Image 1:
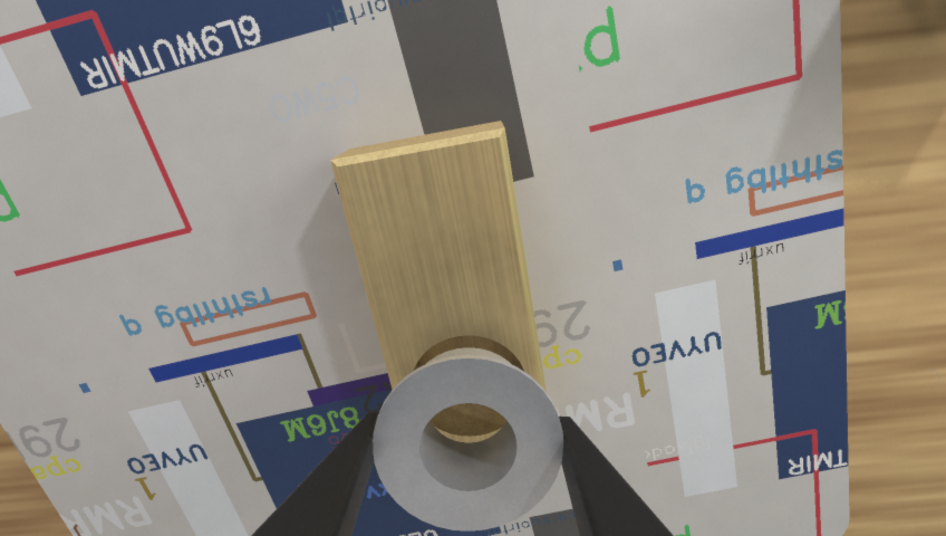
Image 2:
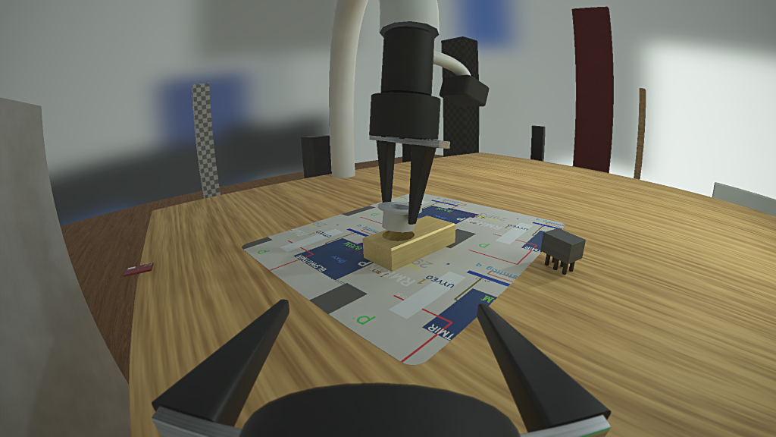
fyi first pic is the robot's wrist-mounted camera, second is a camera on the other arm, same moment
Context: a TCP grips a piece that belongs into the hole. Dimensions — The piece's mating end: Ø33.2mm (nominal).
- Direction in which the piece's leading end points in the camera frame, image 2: [-0.08, 0.96, 0.27]
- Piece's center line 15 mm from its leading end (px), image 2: [399, 213]
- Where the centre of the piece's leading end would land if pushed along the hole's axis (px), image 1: [468, 388]
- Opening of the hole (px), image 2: [398, 234]
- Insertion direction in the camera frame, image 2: [0.03, 0.95, 0.32]
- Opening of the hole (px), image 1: [468, 387]
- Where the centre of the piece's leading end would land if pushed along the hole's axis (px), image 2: [398, 234]
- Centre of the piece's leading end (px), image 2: [398, 227]
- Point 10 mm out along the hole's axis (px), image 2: [398, 225]
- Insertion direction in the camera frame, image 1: [0.00, -0.34, 0.94]
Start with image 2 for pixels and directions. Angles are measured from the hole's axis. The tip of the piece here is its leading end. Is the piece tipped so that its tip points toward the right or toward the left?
Its tip points toward the left.
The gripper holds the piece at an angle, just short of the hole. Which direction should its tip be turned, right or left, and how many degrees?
Right, 6.3 degrees
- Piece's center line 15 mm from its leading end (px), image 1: [468, 433]
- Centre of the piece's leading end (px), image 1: [468, 404]
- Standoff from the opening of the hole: 8.4 mm
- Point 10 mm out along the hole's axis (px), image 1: [468, 408]
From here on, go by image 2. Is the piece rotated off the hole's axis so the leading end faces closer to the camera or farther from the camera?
Closer
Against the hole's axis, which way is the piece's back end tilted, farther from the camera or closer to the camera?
Farther
